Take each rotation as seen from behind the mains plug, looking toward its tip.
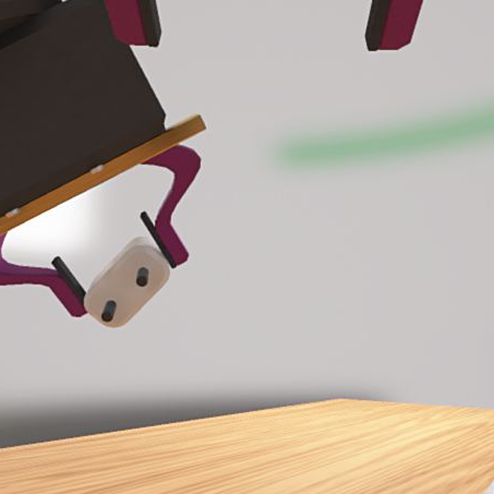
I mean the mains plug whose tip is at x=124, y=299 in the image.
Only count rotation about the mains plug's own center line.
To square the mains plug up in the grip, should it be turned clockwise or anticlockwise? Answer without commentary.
anticlockwise

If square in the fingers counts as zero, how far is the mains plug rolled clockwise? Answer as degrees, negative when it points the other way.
+17
